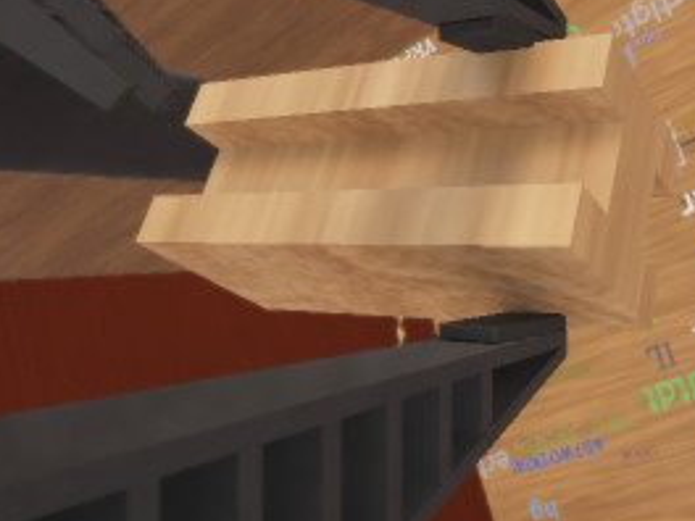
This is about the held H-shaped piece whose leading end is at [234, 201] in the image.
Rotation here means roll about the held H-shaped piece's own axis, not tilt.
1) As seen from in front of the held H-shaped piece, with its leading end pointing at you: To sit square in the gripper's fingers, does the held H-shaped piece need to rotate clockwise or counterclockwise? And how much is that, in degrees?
Clockwise, 25°
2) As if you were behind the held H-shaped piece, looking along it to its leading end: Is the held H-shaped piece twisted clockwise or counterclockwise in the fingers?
Clockwise
